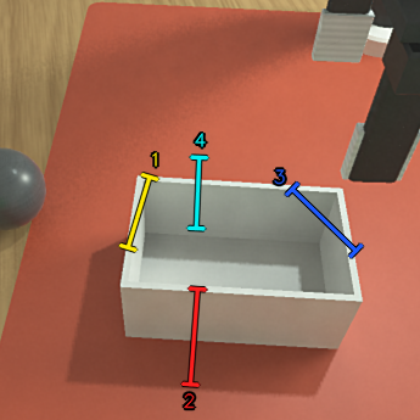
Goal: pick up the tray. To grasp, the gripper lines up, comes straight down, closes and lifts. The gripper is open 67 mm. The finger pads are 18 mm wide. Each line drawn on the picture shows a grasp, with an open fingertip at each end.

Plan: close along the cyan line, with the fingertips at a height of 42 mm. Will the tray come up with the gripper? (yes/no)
yes
